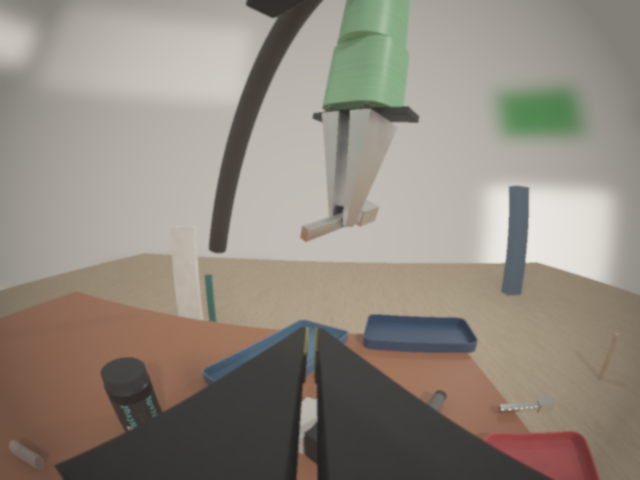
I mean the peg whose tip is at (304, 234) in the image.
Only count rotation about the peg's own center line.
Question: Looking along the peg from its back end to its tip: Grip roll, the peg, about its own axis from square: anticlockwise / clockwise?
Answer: anticlockwise
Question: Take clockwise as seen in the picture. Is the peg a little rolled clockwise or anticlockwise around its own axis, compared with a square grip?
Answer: clockwise
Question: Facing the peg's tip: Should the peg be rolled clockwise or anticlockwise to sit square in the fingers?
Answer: anticlockwise
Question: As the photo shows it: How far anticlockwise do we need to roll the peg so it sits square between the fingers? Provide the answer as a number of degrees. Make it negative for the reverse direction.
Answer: 16
